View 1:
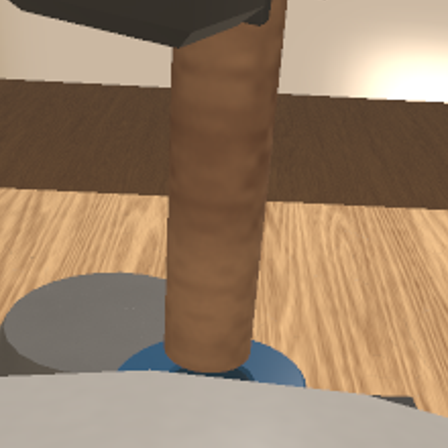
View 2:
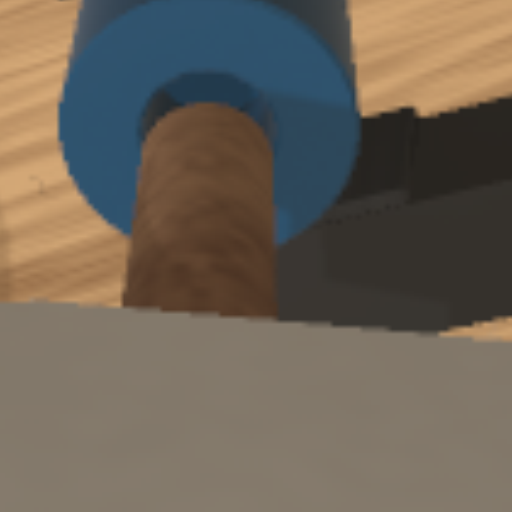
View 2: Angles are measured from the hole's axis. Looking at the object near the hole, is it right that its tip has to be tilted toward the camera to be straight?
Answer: Yes
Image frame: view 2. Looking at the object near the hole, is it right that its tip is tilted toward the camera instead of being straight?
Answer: No
